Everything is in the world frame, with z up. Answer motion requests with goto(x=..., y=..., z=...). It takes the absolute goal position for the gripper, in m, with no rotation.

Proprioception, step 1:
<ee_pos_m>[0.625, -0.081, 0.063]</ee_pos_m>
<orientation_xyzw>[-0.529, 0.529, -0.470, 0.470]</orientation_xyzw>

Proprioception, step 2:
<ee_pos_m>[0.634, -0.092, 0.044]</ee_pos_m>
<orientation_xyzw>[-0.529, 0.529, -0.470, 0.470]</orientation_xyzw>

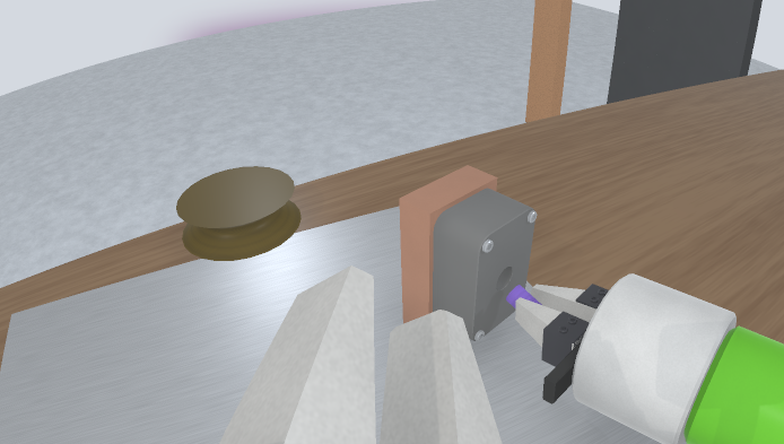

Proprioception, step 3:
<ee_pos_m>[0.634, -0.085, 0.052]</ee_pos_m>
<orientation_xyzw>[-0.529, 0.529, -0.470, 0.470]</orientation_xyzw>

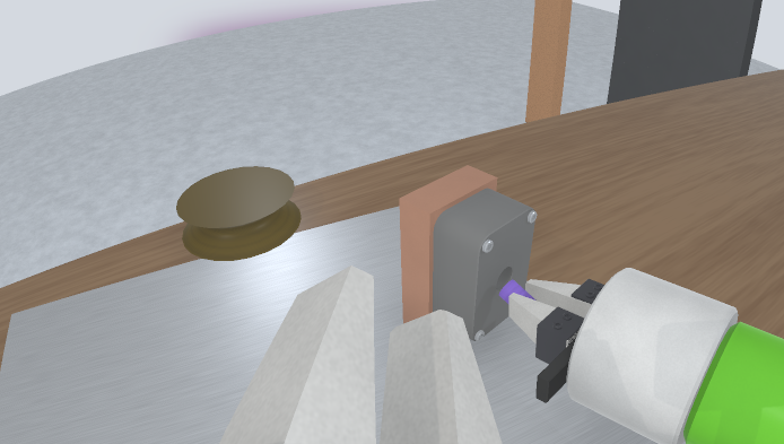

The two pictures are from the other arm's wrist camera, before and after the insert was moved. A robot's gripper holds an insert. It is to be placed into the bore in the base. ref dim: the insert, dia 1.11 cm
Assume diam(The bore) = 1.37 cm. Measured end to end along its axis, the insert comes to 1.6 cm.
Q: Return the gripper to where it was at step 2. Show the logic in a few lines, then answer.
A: Now at [0.634, -0.085, 0.052]
Move by [0.000, -0.007, -0.008]
x: 0.634 + 0.000 = 0.634
y: -0.085 - 0.007 = -0.092
z: 0.052 - 0.008 = 0.044
Final answer: goto(x=0.634, y=-0.092, z=0.044)
